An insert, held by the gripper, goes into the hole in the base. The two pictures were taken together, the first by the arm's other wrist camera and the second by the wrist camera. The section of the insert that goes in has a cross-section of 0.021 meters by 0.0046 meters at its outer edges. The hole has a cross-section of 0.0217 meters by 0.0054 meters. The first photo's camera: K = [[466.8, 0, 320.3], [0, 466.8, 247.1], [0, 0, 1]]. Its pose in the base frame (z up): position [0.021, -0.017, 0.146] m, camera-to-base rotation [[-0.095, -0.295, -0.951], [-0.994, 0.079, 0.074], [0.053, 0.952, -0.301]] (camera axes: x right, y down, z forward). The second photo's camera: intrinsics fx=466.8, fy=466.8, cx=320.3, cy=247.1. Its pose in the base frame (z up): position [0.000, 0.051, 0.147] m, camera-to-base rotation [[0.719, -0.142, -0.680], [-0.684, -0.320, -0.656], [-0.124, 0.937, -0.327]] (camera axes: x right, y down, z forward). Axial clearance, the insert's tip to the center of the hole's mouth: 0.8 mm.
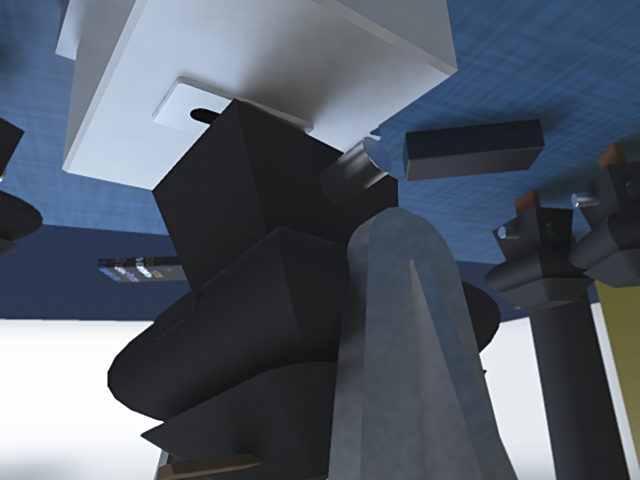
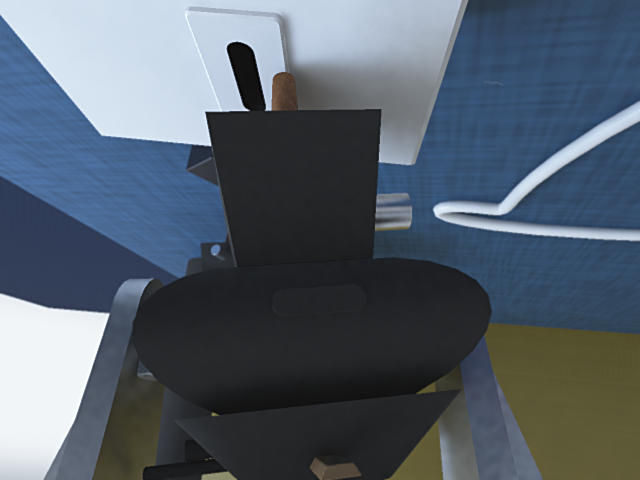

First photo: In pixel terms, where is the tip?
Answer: (270, 122)

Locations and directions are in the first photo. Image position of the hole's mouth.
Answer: (235, 125)

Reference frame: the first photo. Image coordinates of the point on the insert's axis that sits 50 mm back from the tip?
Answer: (311, 329)

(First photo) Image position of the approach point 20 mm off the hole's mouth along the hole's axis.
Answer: (235, 205)

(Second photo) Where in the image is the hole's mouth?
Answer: (248, 80)

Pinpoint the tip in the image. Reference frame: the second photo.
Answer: (281, 103)

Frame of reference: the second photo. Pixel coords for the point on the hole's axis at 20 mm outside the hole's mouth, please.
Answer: (229, 165)

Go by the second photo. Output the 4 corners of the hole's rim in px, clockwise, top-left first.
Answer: (223, 41), (252, 43), (267, 113), (244, 110)

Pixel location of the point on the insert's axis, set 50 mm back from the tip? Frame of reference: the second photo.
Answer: (302, 333)

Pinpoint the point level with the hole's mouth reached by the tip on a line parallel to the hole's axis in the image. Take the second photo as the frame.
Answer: (282, 100)

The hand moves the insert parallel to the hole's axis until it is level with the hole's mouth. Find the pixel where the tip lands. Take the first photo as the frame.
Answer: (270, 119)

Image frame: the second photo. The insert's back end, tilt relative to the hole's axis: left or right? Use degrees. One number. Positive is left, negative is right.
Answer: -13

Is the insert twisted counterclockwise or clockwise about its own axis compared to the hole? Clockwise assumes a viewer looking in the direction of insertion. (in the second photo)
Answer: Clockwise

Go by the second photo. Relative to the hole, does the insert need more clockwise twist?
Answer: No.

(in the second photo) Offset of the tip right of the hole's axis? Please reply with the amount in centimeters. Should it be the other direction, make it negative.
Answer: 0.78

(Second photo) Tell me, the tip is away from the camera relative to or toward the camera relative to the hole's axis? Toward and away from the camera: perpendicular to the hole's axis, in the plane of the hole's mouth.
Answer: Away

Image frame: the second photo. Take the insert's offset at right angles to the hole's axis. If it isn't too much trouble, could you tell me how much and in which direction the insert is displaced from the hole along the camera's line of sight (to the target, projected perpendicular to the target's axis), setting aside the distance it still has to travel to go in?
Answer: 3.6 mm away from the camera

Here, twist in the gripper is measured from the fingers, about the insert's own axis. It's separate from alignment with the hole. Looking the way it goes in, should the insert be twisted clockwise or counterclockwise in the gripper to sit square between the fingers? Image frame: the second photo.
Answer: It should be twisted counterclockwise in the gripper.

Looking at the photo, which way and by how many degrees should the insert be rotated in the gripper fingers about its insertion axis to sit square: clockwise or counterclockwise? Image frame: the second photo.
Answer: counterclockwise, 9°

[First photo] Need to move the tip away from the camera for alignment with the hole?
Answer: Yes

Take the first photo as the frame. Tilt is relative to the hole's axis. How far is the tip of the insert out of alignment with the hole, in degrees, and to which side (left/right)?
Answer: 7 degrees, left

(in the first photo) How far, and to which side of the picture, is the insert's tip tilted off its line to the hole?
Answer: 7° to the left
